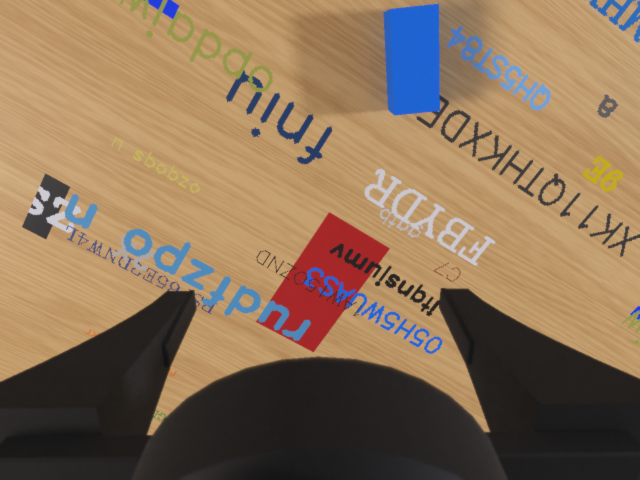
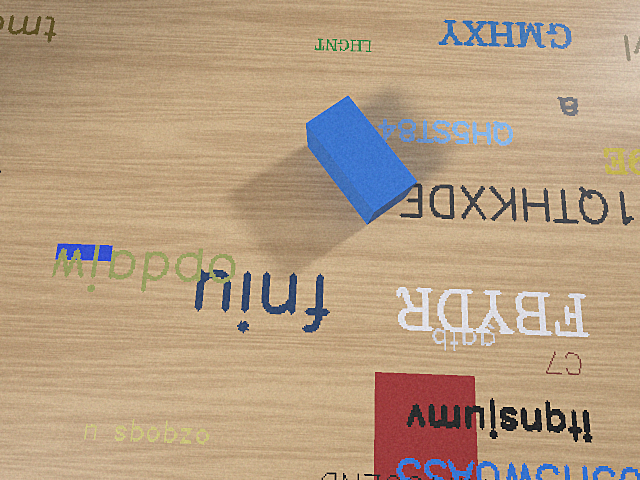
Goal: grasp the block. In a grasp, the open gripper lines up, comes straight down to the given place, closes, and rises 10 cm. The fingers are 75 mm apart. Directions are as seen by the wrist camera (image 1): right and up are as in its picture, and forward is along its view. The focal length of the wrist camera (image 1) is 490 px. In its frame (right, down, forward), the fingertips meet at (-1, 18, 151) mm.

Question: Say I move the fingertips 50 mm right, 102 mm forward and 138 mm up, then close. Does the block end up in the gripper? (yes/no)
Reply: yes

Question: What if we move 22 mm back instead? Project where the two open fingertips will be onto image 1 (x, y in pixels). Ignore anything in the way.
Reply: (174, 309) and (459, 307)

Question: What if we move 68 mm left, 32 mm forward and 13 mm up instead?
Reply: (34, 254) and (235, 252)
